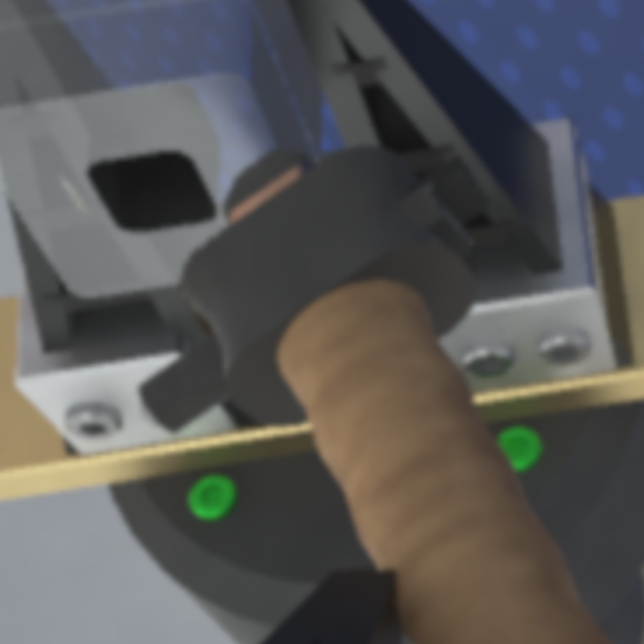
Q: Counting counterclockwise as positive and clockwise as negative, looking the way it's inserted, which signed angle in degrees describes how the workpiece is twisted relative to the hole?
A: 15°

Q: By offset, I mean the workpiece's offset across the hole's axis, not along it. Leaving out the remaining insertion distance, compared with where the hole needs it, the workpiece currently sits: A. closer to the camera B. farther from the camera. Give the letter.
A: A

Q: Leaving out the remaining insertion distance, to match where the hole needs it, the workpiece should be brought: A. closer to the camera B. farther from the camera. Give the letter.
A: B

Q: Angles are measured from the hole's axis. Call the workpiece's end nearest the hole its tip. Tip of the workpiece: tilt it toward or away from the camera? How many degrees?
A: Toward, 7°

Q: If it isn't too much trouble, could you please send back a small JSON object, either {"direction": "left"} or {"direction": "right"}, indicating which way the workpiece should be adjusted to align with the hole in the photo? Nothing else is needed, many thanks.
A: {"direction": "left"}

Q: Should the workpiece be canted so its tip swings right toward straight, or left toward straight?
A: Right
